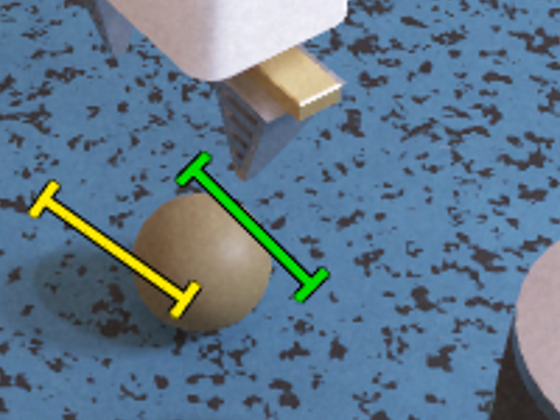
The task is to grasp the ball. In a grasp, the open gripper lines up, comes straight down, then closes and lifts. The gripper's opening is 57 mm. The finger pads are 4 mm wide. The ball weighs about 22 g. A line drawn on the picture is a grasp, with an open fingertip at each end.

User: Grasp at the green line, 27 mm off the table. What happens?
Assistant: It slips out as the fingers close.
